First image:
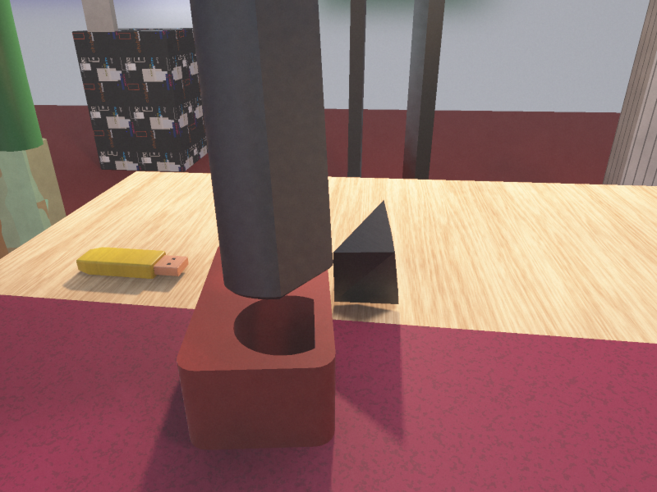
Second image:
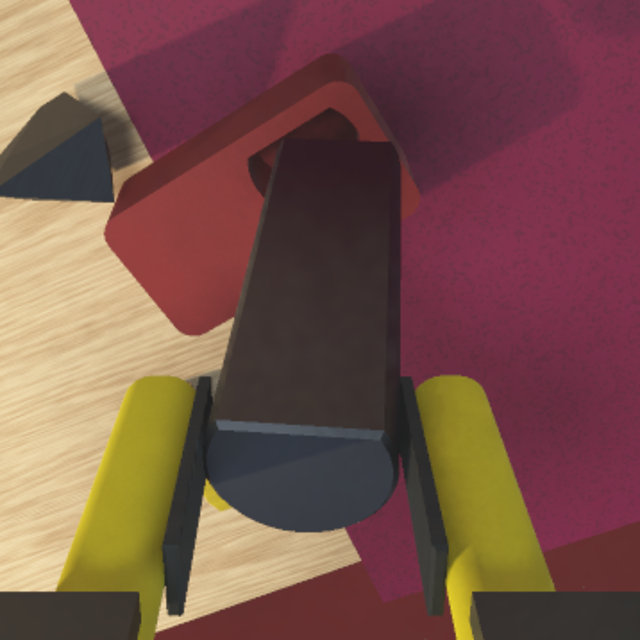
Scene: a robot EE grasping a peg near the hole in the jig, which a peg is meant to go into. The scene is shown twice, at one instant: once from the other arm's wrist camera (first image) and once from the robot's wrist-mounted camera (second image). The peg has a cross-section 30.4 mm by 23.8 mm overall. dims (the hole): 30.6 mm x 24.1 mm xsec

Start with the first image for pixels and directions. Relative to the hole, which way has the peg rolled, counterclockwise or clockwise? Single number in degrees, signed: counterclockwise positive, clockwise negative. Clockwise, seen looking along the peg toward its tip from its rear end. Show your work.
Across its tip, its midline runs from (249, 273) to (317, 284)
Matched to the hole, that would run from (240, 281) to (323, 276)
So it's rolled about 32° clockwise
Answer: -32
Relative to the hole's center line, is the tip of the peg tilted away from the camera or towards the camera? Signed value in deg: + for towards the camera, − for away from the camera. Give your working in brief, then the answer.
If it were straight, the peg would be seen about 60° from end-on
It's seen about 71° from end-on
Its rear end leans 71 - 60 = 11° away from the camera, so its tip points towards the camera
Answer: 11
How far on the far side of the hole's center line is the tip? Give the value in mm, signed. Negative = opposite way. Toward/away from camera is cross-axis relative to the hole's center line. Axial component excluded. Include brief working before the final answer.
The first image: tip at (282, 278), hole at (285, 322)
The second image: tip at (337, 170), hole at (306, 160)
Let g be the gap along the axis, d the offset away from the first image's camera, and s the offset to the right in the first image
s ≈ -0.3 mm
In the first image it looks 11.5 mm out along the axis: 0.82 g + 0.57 d = 11.5
In the second image it looks 7.1 mm across the axis (right is positive): -0.86 d - 0.51 s = 7.1
Solving: g = 19.6 mm, d = -8.1 mm
Answer: -8.1
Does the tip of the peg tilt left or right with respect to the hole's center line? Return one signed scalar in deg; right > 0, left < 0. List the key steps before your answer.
Tip at (282, 278)
50 mm back along its center line: (264, 81)
If it were straight, that would be at (272, 82)
The difference has a component of 7.8 px left
At about 4.38 px/mm, that's 7.8 / 4.38 = 1.8 mm
Its rear end leans asin(1.8 / 50) = 2° that way, so its tip points right
Answer: 2
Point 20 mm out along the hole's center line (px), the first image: (282, 263)
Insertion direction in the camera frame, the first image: [0.01, 0.90, 0.43]
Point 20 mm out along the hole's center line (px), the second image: (309, 189)
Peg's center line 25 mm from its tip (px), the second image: (330, 227)
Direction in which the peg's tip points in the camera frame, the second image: [0.09, -0.56, 0.82]
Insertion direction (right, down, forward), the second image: [-0.03, -0.45, 0.89]
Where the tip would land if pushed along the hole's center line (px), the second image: (332, 143)
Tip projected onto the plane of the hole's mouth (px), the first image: (285, 339)
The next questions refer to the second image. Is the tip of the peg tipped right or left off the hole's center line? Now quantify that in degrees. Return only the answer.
8 degrees right
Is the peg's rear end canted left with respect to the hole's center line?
Yes
